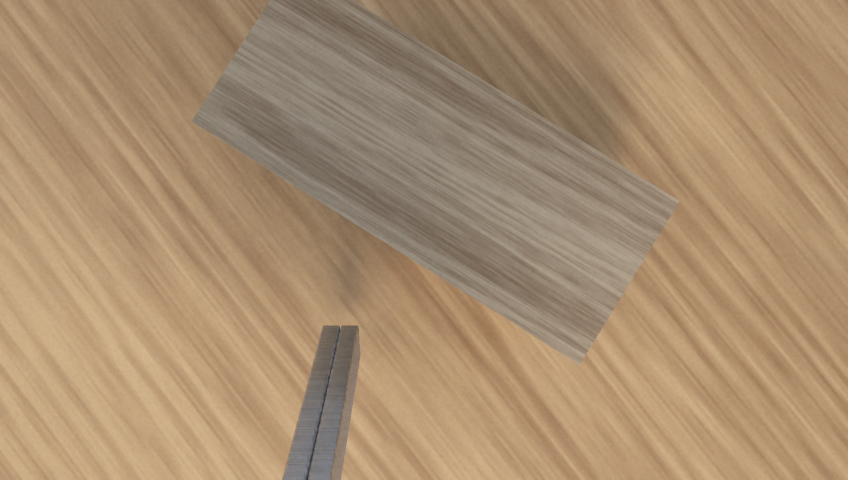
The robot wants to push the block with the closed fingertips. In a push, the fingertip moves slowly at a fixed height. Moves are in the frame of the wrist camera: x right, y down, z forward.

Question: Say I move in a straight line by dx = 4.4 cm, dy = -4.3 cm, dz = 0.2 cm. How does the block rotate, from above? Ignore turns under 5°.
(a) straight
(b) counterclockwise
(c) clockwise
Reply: b
